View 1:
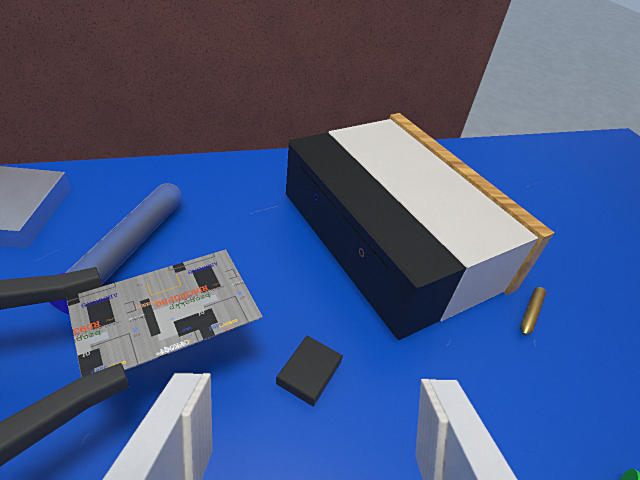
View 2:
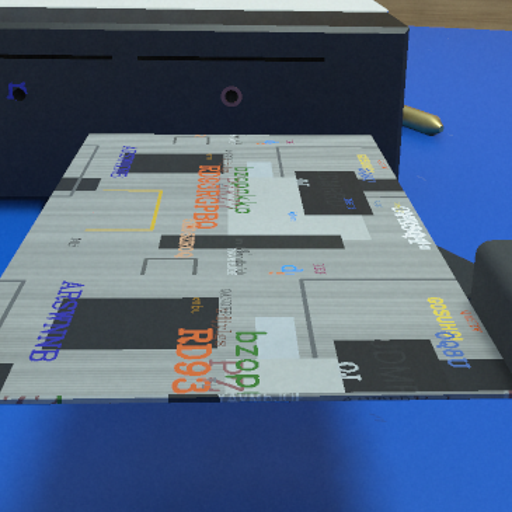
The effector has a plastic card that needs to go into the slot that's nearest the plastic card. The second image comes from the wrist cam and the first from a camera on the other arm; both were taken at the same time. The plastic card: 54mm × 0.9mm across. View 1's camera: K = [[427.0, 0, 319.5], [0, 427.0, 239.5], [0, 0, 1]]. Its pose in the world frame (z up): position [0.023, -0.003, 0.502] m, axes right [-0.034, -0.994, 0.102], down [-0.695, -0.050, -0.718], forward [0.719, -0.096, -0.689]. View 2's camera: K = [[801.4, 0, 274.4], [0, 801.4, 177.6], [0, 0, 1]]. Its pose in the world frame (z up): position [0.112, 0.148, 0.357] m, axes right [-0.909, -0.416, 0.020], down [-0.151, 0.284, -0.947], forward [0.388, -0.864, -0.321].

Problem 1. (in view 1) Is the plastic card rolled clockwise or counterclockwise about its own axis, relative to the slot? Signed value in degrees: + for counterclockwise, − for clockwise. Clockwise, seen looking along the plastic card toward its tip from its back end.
0

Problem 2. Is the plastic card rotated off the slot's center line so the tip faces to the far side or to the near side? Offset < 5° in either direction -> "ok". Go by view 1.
ok

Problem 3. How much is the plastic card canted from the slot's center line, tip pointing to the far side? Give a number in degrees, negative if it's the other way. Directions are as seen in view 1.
0
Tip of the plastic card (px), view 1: [243, 281]
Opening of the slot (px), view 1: [364, 240]
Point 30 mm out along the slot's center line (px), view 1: [324, 254]
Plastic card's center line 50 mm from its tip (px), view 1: [151, 312]
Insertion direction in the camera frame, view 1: [0.87, -0.28, 0.42]
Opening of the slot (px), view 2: [231, 58]
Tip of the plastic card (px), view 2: [231, 136]
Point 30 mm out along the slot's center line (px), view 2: [231, 80]
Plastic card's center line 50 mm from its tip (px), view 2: [231, 240]
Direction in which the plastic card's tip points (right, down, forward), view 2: [-0.05, -0.33, 0.94]
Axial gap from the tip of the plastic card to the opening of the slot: 8.28 cm
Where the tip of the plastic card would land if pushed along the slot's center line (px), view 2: [231, 58]
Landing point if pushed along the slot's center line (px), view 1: [364, 240]

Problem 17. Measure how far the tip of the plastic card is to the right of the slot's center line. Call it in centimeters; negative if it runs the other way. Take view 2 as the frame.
0.00
